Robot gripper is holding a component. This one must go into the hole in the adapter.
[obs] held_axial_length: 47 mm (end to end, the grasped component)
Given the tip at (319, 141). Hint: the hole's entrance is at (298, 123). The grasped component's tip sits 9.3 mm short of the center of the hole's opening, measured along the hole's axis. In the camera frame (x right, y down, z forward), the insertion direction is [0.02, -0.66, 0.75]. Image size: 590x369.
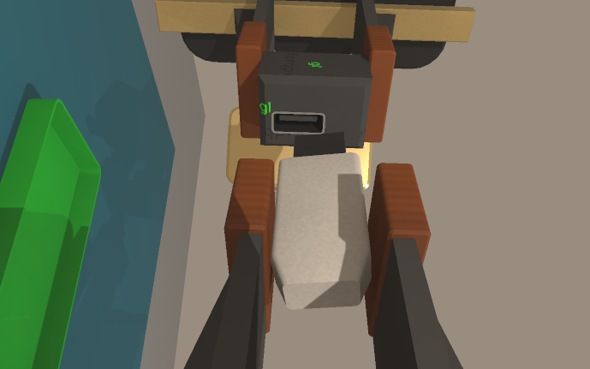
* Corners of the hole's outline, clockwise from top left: (273, 113), (323, 114), (322, 132), (273, 131)
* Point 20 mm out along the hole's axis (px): (296, 167)
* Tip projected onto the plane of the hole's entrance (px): (319, 122)
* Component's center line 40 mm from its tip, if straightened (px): (322, 259)
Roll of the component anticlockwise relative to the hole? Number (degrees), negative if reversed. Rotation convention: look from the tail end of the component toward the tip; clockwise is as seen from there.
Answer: 8.1
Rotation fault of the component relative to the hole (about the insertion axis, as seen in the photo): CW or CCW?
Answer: CCW
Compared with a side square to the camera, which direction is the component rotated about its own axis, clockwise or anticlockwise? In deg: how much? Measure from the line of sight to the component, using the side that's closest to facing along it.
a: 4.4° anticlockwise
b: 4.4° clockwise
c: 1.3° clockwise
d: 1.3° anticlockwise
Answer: a
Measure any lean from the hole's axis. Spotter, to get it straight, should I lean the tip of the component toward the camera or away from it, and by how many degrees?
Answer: Away from the camera, 2.1°
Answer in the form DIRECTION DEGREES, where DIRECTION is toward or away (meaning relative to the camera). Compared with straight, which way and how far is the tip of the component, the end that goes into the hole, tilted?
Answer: toward 2.1
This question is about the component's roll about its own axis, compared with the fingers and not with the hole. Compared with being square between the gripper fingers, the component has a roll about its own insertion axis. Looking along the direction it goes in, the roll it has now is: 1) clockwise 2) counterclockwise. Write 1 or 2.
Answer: 2
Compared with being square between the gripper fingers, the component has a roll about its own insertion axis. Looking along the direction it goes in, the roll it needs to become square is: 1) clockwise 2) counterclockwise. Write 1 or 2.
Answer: 1
